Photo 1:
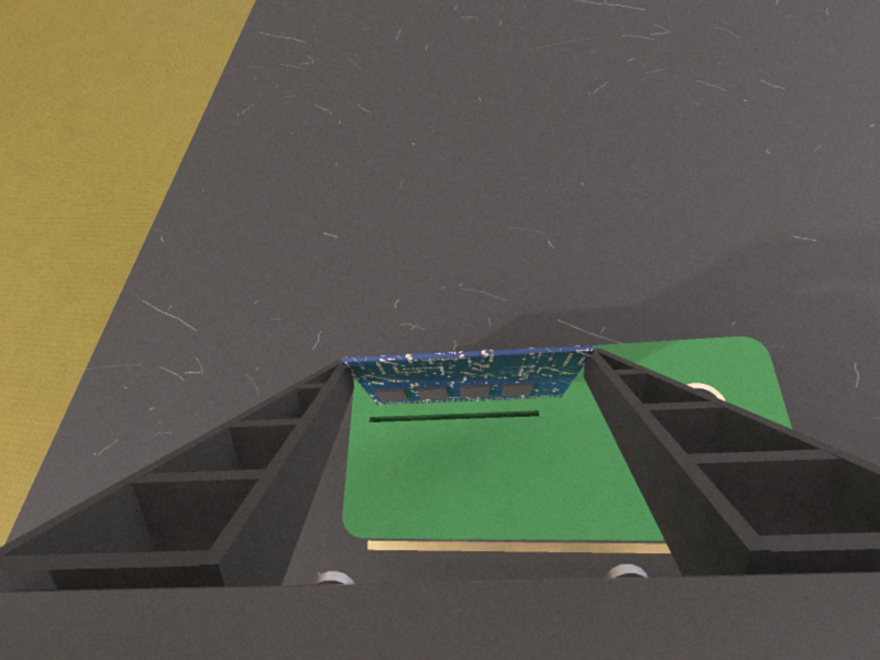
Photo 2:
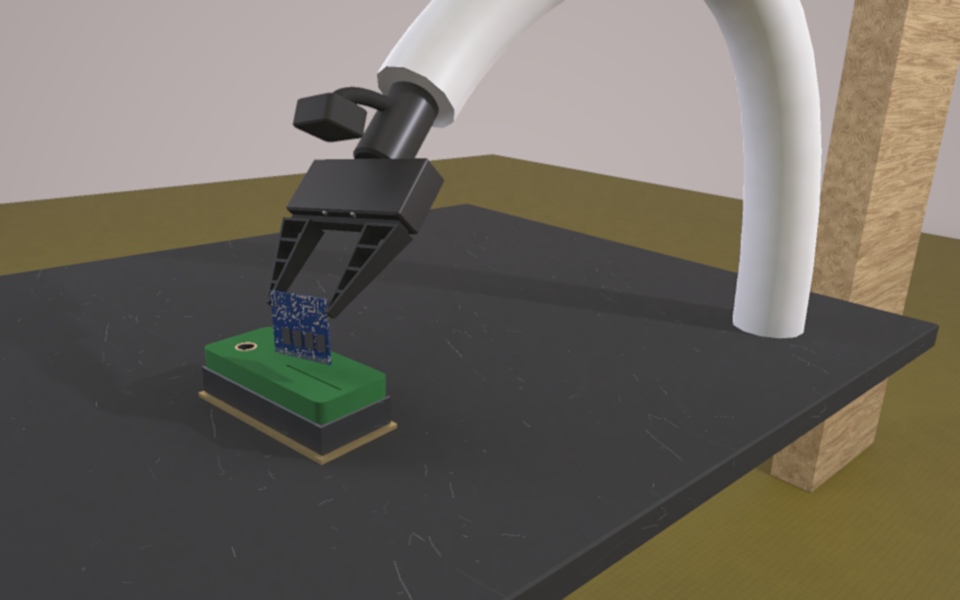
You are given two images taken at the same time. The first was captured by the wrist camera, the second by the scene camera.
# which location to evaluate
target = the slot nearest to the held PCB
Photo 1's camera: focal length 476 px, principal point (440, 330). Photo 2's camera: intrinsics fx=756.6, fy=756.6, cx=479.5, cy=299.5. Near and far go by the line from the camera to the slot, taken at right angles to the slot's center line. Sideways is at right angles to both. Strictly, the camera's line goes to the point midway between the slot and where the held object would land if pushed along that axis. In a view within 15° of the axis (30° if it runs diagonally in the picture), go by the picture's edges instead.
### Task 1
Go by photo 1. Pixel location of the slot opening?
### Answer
(451, 416)
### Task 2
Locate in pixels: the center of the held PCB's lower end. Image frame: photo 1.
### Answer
(468, 399)
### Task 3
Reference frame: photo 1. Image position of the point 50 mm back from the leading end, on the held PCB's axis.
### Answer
(466, 356)
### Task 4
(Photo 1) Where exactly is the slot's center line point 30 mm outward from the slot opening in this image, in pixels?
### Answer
(436, 394)
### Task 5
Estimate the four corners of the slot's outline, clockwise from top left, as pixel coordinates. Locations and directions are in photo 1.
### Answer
(371, 416), (537, 410), (537, 416), (370, 422)
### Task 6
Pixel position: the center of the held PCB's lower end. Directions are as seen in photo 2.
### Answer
(302, 358)
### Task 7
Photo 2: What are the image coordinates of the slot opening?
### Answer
(312, 377)
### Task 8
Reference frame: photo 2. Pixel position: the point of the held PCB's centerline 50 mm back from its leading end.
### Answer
(297, 297)
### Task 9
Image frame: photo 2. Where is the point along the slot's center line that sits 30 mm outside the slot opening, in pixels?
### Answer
(311, 342)
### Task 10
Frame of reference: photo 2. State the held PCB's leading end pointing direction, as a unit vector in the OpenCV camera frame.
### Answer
[0.03, 0.98, 0.21]
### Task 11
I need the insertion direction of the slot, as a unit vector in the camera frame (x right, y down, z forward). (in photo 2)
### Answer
[-0.03, 0.95, 0.32]
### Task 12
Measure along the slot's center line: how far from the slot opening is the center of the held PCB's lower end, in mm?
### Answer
14.2 mm
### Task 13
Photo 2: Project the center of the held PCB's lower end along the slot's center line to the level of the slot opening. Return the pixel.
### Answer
(303, 374)
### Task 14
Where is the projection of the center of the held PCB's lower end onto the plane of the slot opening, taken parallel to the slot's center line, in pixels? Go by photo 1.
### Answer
(473, 409)
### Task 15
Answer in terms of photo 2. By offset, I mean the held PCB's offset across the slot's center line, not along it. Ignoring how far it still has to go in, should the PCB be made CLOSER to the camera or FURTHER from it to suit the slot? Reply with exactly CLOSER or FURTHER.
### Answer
CLOSER
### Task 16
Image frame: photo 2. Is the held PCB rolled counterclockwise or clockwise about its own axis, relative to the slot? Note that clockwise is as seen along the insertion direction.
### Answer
Counterclockwise
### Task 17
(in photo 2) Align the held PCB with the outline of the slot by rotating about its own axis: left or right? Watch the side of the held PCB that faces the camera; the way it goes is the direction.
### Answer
Left
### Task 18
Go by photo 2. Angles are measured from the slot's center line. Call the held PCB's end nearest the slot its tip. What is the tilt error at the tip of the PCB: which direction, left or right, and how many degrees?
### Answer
Right, 1.7°
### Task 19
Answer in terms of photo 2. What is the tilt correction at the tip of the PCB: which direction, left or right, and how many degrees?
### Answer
Left, 1.7°
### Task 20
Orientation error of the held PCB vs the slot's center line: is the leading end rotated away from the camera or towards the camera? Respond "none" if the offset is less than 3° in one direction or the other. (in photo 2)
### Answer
Towards
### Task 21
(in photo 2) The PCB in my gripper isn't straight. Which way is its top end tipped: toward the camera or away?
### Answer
Away from the camera.
